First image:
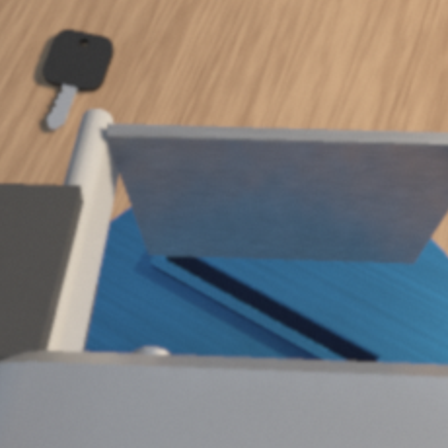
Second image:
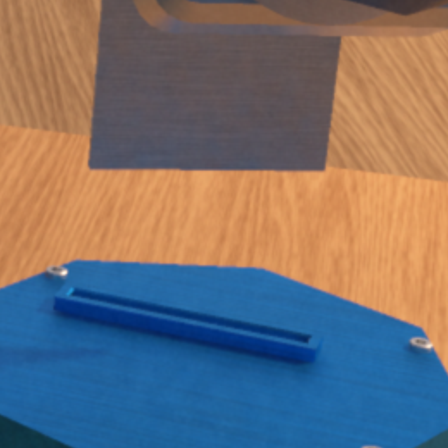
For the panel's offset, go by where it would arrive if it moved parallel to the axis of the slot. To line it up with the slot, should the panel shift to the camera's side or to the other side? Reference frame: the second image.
the camera's side
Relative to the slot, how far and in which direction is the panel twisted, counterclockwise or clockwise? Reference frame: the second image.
It's twisted 27° counterclockwise.
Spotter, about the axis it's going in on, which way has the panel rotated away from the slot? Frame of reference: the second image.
Counterclockwise
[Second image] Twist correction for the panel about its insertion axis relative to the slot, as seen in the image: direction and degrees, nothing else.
clockwise 27°
